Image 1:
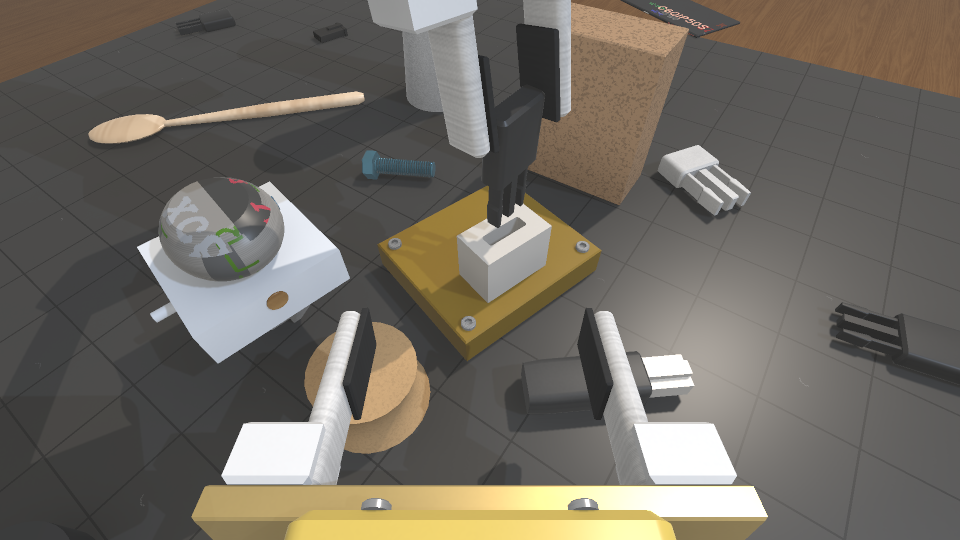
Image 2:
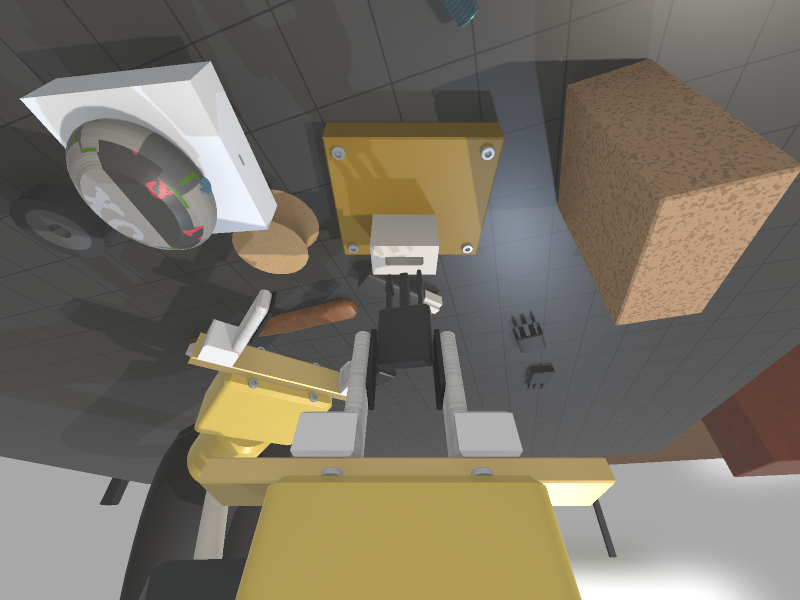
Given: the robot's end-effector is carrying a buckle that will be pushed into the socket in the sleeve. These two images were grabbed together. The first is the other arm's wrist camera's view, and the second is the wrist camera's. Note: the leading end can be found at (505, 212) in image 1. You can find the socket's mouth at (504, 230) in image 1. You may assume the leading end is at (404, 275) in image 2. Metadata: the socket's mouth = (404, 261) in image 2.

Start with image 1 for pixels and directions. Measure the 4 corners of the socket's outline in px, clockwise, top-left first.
(481, 237), (517, 216), (527, 224), (490, 246)

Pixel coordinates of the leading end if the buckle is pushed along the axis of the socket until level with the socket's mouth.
(504, 230)

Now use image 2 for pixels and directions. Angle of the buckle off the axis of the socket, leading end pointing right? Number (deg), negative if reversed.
0

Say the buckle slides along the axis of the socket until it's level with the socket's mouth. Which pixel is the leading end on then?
(404, 261)

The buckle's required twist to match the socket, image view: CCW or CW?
CW

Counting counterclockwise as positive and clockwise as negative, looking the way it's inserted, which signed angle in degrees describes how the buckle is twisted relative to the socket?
13°

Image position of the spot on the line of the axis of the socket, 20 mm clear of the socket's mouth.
(404, 296)

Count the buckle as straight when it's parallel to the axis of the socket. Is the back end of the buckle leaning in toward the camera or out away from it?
away

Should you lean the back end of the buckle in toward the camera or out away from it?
toward

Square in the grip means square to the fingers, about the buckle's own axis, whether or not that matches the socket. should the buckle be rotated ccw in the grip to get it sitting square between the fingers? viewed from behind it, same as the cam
no

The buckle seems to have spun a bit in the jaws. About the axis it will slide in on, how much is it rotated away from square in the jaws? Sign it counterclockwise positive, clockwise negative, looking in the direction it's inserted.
13°

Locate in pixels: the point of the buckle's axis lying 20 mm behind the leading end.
(404, 315)

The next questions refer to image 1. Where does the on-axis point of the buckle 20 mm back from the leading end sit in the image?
(509, 165)

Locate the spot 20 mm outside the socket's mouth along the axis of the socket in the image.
(506, 186)
